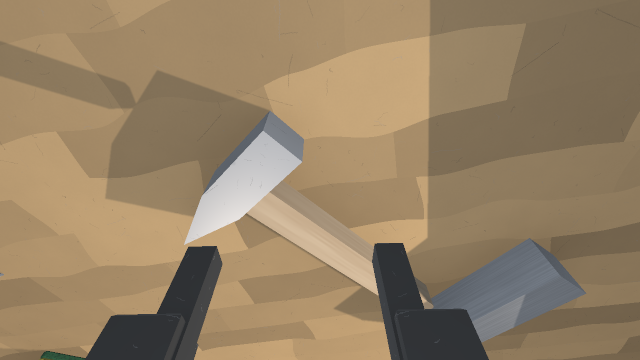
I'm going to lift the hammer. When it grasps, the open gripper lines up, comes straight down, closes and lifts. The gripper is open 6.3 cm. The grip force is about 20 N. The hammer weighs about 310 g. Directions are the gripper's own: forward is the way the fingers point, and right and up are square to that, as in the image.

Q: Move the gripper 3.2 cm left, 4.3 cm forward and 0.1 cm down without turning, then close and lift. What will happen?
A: It's held firmly, and lifts cleanly.

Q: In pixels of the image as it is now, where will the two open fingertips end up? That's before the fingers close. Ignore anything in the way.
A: (183, 192) and (300, 190)

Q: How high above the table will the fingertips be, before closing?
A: 1.2 cm

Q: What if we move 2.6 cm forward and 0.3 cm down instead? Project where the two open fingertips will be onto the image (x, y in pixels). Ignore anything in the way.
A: (236, 215) and (363, 213)

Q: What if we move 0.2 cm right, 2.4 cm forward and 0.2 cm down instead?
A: (239, 217) and (369, 215)
